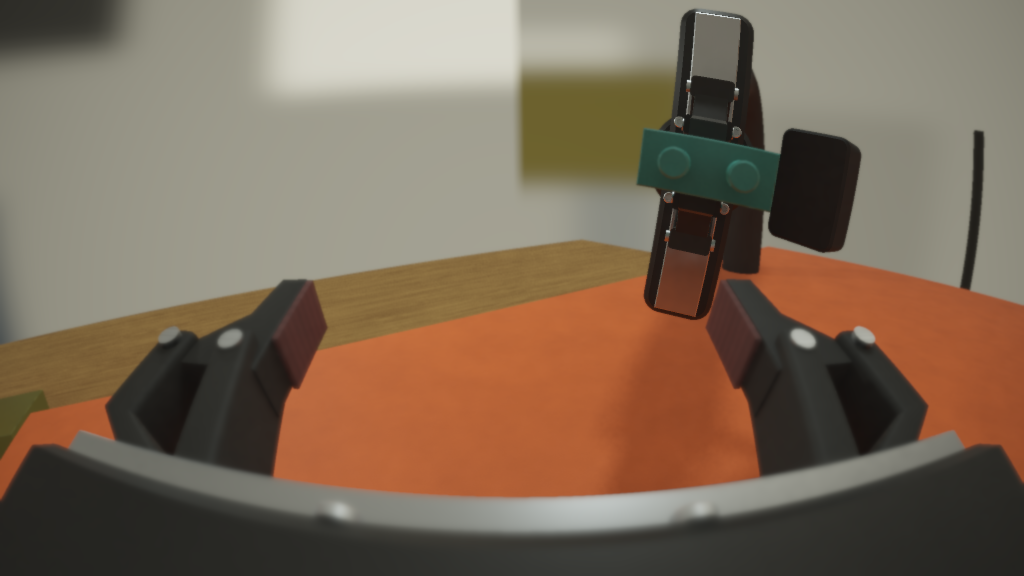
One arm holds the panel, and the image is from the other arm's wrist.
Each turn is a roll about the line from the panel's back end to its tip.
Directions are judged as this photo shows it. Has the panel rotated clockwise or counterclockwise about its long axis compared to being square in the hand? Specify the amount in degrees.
0 degrees

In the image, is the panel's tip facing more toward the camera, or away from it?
Toward
